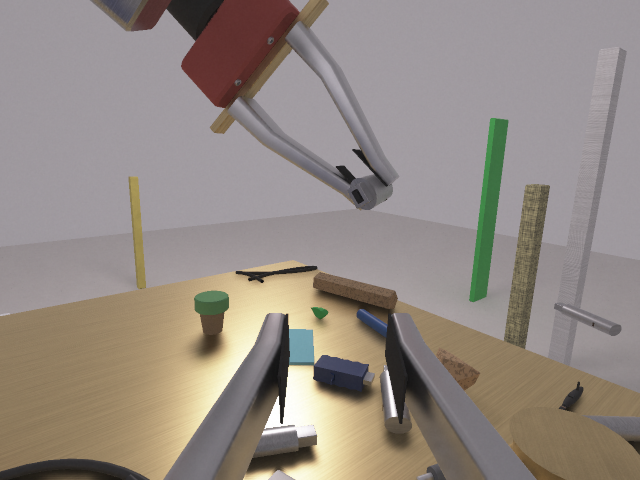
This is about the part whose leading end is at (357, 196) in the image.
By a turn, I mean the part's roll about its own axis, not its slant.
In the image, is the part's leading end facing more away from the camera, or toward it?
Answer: Toward
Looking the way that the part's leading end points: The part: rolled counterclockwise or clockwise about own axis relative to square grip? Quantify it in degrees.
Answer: Counterclockwise, 13 degrees
